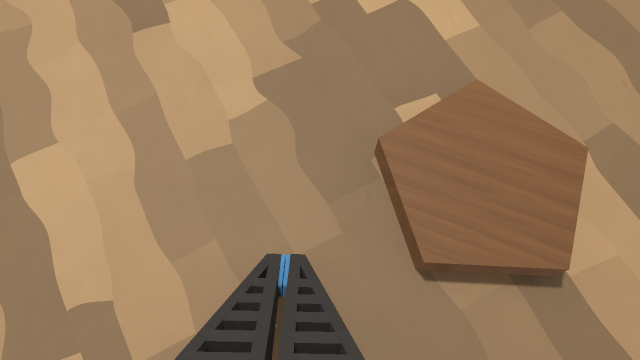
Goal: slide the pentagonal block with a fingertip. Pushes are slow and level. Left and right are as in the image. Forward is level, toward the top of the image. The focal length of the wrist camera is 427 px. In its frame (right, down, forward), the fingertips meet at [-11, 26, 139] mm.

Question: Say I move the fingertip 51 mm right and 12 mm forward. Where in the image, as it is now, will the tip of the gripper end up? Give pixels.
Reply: [436, 223]

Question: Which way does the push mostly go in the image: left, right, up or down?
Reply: right

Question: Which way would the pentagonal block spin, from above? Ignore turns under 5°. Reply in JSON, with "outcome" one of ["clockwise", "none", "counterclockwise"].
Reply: {"outcome": "counterclockwise"}
